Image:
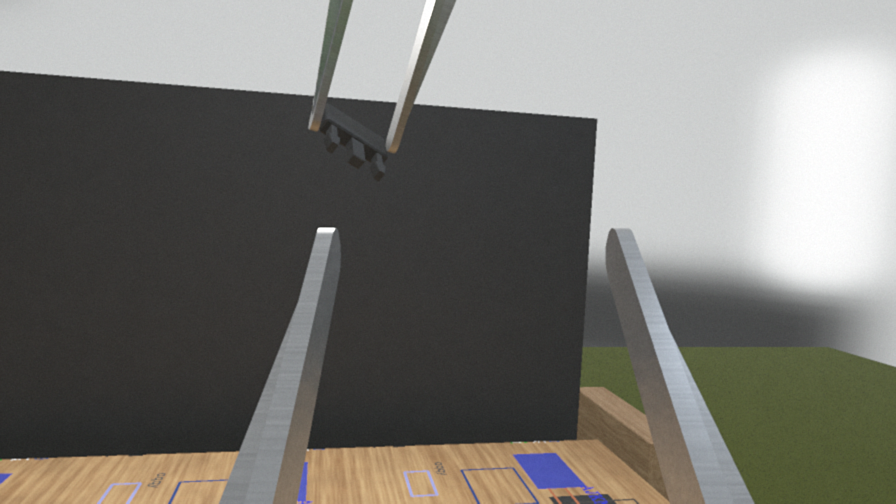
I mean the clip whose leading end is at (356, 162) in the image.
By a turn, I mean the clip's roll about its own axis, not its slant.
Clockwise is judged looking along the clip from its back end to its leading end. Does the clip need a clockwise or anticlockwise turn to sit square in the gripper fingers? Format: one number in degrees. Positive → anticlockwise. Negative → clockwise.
-17.5
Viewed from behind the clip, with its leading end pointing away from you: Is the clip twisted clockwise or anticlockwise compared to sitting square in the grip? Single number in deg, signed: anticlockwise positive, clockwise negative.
17.5
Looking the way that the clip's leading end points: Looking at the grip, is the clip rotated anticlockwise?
Yes
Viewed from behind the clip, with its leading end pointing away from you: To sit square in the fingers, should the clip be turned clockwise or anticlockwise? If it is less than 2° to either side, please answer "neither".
Clockwise
